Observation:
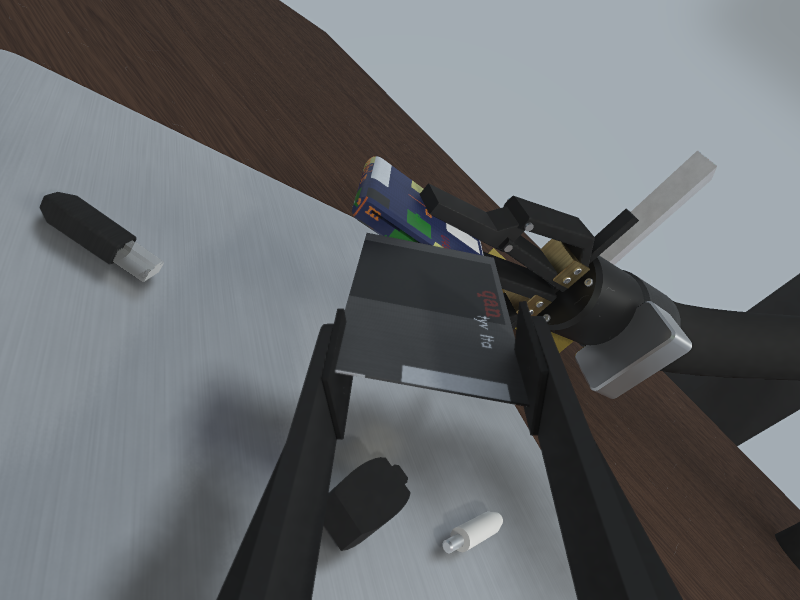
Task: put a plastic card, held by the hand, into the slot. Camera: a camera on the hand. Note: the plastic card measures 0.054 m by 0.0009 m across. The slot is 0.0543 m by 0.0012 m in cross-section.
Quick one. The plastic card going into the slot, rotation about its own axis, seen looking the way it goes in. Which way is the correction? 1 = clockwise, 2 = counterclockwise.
1
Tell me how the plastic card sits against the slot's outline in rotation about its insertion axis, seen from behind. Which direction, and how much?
Counterclockwise, 26 degrees
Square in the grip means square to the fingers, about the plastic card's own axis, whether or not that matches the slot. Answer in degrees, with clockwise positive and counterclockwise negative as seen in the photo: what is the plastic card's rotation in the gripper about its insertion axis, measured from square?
+15°
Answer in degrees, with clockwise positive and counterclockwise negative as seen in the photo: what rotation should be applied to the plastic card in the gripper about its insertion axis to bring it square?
-15°
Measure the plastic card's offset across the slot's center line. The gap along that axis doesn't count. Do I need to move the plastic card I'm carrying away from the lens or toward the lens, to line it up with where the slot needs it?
I need to move it away from the lens.
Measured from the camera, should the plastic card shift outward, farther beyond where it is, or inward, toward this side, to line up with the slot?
Outward
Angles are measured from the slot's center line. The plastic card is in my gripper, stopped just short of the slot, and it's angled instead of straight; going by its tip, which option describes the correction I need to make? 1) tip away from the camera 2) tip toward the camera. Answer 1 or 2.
2
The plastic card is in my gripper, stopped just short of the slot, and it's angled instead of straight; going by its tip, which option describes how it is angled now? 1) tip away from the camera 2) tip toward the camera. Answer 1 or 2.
1
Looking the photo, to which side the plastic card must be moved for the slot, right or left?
Left
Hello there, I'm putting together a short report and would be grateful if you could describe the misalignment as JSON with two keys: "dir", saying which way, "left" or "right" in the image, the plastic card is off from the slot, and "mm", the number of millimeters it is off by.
{"dir": "right", "mm": 2.7}
